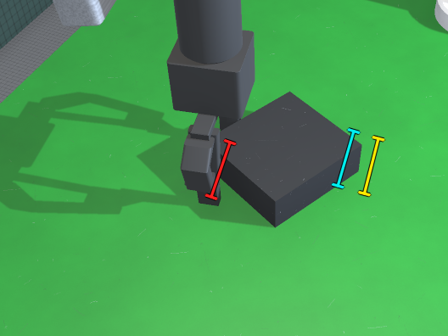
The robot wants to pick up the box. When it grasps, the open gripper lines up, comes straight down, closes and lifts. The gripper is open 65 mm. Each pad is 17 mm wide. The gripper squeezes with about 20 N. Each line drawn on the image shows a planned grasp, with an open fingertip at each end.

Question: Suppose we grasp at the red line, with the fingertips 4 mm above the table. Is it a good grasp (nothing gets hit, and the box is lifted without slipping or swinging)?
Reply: No.
